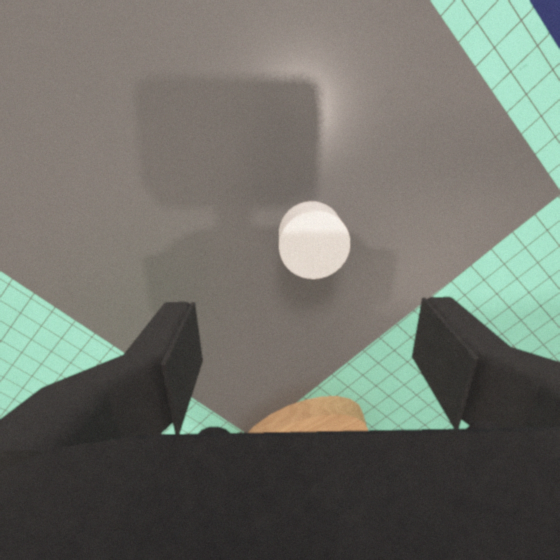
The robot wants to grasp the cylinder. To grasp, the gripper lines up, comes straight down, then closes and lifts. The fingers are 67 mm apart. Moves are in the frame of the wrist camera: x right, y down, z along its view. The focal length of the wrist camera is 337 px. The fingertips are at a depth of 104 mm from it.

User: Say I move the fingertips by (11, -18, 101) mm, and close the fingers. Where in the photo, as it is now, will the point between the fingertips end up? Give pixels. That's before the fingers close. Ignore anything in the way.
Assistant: (311, 275)

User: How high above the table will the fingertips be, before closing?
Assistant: 9 mm

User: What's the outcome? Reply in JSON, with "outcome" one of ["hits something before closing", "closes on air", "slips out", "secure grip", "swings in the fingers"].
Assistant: {"outcome": "slips out"}

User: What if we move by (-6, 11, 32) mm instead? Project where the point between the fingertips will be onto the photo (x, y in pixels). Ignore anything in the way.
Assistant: (286, 345)

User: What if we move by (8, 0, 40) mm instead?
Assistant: (318, 316)

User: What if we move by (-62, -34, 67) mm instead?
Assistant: (174, 243)

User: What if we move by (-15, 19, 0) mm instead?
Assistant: (259, 391)

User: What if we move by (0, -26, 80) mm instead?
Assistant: (295, 260)

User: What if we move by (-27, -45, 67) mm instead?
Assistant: (243, 222)

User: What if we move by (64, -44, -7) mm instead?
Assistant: (531, 181)

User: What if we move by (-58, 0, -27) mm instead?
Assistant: (63, 348)
